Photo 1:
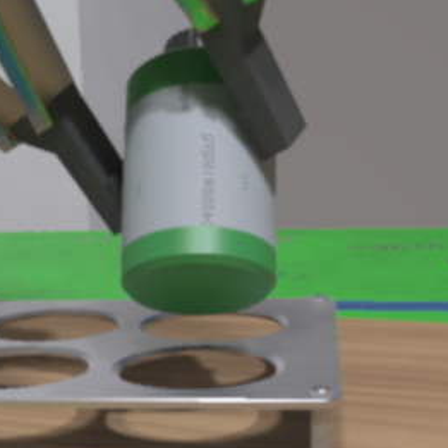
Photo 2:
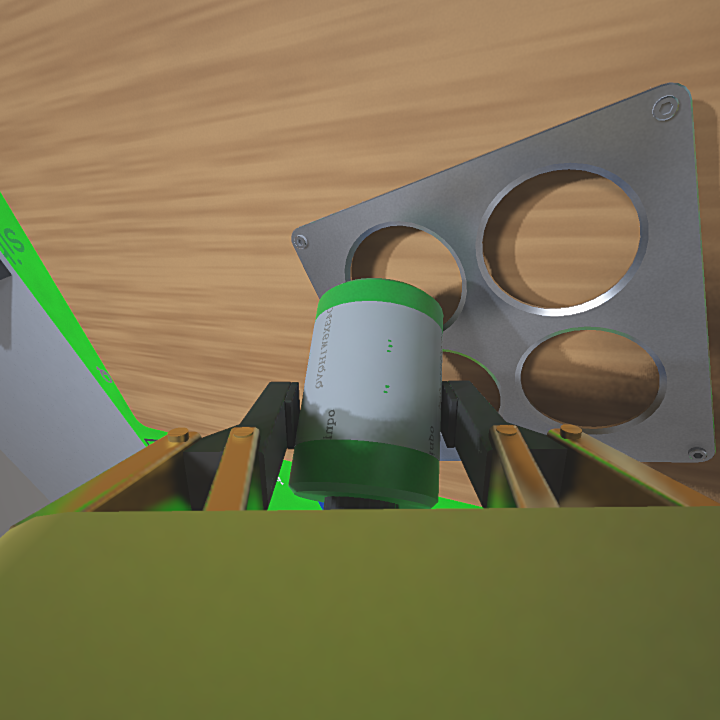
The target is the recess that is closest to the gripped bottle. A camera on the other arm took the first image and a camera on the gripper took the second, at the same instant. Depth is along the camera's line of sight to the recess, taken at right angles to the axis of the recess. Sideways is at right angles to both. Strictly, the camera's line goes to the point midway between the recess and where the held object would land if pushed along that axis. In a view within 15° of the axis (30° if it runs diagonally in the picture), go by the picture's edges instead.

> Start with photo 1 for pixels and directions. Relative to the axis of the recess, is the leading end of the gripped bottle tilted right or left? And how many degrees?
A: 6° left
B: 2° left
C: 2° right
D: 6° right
B
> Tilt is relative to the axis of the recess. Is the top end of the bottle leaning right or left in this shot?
Right.
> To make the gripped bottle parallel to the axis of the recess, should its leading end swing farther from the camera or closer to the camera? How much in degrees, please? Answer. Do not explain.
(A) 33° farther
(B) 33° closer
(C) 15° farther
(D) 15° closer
A
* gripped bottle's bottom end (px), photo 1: (198, 290)
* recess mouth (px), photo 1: (197, 365)
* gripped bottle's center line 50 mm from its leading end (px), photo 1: (200, 131)
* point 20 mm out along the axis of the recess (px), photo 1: (195, 297)
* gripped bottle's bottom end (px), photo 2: (380, 311)
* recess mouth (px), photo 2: (402, 285)
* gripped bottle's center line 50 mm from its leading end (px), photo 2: (366, 450)
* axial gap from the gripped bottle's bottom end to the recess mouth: 22.1 mm
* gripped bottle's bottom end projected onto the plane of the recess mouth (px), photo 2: (400, 284)
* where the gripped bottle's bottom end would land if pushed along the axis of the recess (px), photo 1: (199, 366)
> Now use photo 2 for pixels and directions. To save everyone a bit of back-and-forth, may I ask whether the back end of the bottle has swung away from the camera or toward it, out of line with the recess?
Away
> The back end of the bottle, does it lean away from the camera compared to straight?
Yes
